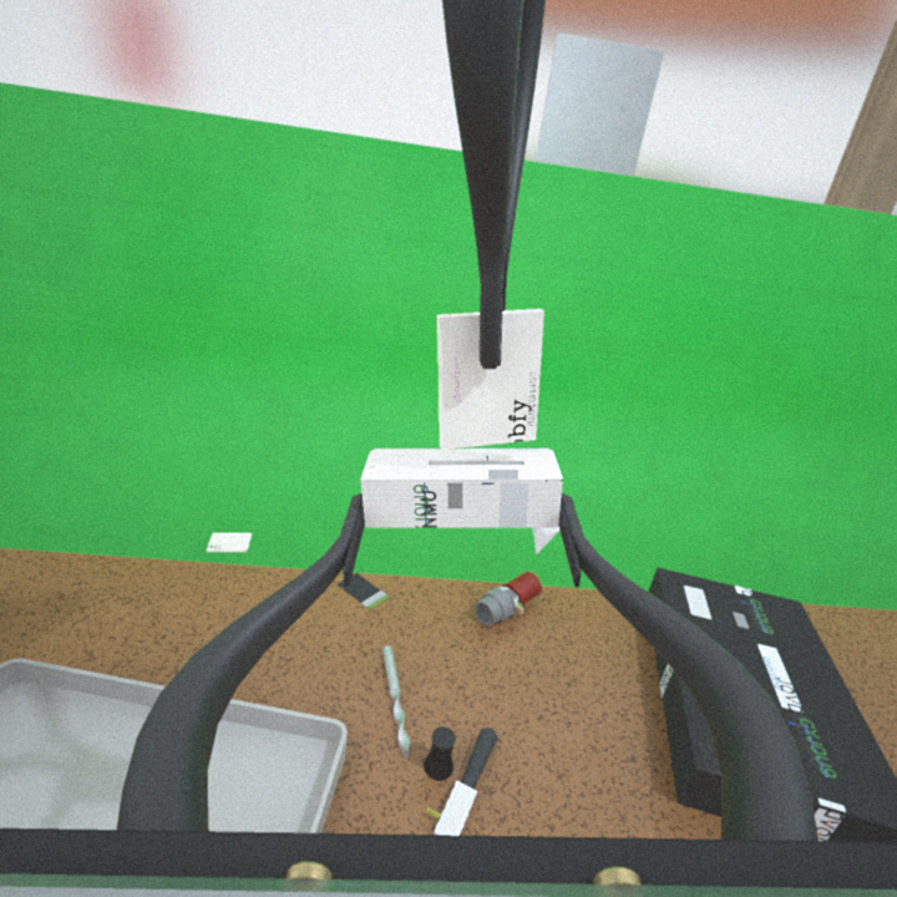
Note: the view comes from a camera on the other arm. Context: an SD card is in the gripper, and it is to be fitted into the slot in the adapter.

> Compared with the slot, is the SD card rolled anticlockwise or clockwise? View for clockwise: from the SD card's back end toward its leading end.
Anticlockwise
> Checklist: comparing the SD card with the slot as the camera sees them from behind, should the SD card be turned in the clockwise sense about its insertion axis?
Yes
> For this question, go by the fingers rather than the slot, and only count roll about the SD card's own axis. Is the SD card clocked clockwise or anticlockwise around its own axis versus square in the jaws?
Anticlockwise
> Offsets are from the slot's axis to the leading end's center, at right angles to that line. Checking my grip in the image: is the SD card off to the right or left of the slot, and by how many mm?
Right, 2.9 mm
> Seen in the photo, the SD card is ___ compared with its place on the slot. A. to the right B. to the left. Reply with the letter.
A
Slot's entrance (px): (476, 462)
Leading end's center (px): (488, 443)
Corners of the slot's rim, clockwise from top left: (428, 460), (524, 460), (525, 465), (427, 465)
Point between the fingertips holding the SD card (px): (492, 362)
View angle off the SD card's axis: 65 deg
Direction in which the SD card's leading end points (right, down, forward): [0.01, 0.90, 0.44]
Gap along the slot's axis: 5.9 mm
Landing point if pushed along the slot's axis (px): (487, 464)
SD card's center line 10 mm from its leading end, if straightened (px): (489, 405)
